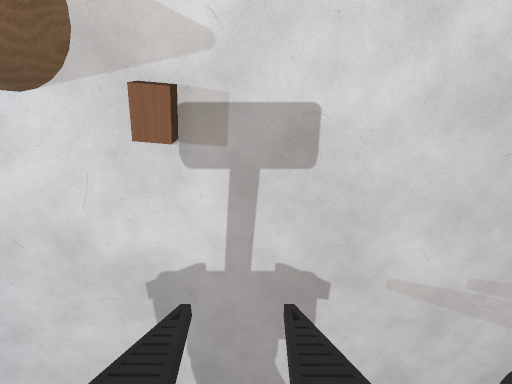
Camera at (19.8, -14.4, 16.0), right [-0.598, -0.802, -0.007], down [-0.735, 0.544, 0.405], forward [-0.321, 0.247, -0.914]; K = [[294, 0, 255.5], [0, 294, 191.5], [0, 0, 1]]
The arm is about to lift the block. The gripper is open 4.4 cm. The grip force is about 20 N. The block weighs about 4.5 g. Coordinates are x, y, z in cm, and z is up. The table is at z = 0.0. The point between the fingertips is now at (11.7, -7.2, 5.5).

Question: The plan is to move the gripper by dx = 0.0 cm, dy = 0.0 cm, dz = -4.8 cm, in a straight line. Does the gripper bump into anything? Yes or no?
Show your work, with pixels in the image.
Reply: Path of the gripper's tip: (237, 310) to (242, 250)
Height above the table: 5.5 cm to 0.7 cm
Nothing is in the way.
Answer: No

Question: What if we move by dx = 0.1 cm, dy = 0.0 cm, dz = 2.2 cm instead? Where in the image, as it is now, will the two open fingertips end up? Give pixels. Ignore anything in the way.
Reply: (177, 349) and (286, 349)

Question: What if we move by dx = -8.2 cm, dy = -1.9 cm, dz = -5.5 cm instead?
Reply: (303, 308) and (364, 308)

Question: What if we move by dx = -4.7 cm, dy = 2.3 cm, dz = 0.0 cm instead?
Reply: (217, 380) and (297, 381)

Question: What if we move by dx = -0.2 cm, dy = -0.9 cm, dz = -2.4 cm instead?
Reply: (214, 270) and (295, 270)

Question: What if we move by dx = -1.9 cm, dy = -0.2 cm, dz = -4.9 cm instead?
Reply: (229, 267) and (297, 267)

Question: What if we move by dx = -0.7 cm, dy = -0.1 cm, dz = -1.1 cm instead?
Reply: (206, 300) and (291, 300)
